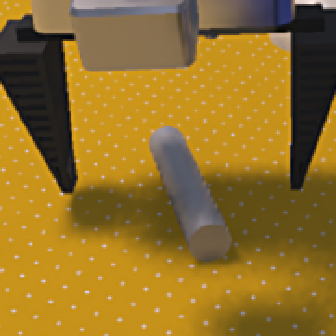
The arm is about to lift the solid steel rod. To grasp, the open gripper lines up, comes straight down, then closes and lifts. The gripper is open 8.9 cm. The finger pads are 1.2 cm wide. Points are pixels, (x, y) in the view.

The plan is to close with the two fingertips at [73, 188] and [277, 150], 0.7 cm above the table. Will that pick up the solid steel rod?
Yes
